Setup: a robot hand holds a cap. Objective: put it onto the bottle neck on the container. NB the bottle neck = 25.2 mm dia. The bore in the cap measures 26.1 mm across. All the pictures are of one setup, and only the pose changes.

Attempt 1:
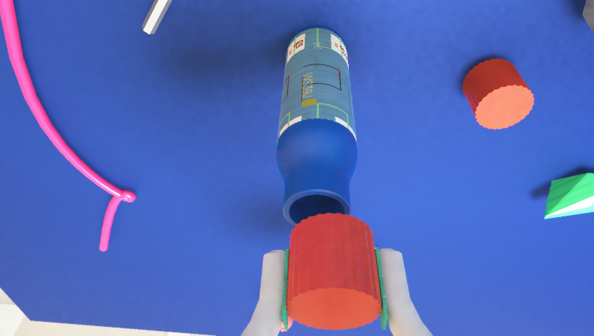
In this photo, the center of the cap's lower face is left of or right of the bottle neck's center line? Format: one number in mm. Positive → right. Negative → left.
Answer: 5
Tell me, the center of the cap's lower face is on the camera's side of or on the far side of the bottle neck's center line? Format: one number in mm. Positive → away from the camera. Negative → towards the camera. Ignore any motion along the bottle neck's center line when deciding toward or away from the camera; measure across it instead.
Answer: 5
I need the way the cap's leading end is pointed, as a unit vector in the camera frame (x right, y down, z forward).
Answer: [0.04, -0.72, 0.70]

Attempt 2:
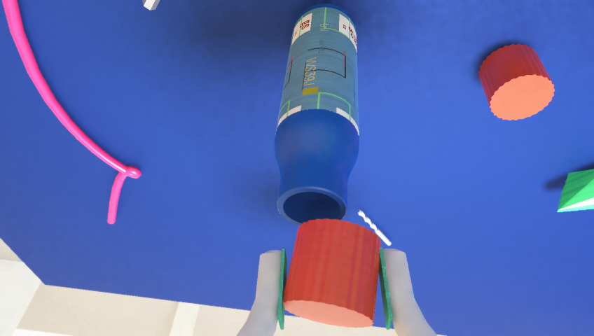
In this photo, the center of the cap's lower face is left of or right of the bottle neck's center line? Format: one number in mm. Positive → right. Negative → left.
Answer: 10
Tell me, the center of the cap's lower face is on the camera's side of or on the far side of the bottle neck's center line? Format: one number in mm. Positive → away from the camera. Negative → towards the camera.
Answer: 8
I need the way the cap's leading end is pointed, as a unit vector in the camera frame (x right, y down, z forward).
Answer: [0.20, -0.83, 0.51]

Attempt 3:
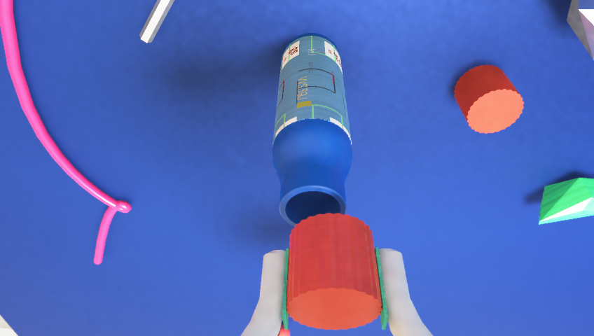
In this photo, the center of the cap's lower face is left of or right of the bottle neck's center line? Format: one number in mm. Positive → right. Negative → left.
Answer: 6
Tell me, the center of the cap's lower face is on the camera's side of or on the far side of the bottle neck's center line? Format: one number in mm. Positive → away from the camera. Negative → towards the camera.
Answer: 5
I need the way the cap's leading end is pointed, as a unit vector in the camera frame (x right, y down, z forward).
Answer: [0.03, -0.72, 0.70]

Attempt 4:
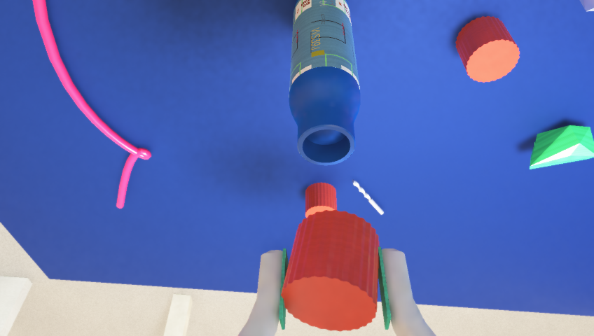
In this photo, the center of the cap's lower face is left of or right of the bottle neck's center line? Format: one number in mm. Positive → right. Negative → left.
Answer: 3
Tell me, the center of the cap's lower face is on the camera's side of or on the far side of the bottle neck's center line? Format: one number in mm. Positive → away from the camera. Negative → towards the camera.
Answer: 3
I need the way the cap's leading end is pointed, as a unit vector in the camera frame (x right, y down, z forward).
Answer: [0.19, -0.63, 0.75]

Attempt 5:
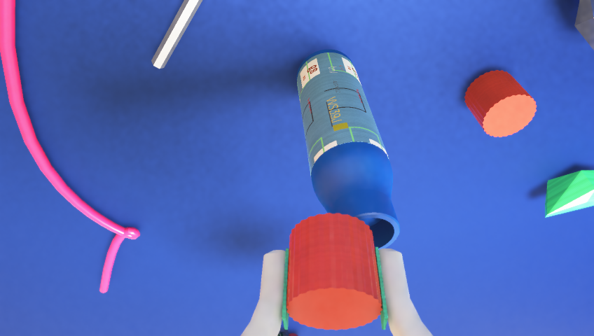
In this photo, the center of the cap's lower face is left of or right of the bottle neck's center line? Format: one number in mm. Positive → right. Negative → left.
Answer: -13
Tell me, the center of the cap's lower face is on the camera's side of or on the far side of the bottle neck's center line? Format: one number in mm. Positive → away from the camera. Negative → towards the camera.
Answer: -5
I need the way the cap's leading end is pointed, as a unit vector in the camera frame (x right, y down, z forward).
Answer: [0.03, -0.72, 0.70]

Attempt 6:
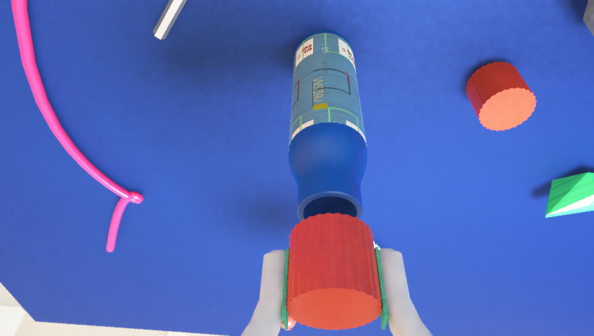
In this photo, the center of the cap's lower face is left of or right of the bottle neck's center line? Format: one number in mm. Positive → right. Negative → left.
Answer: 0
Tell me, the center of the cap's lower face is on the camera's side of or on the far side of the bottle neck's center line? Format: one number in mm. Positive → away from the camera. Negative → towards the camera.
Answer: 0
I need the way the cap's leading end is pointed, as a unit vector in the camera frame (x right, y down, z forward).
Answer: [0.03, -0.72, 0.70]
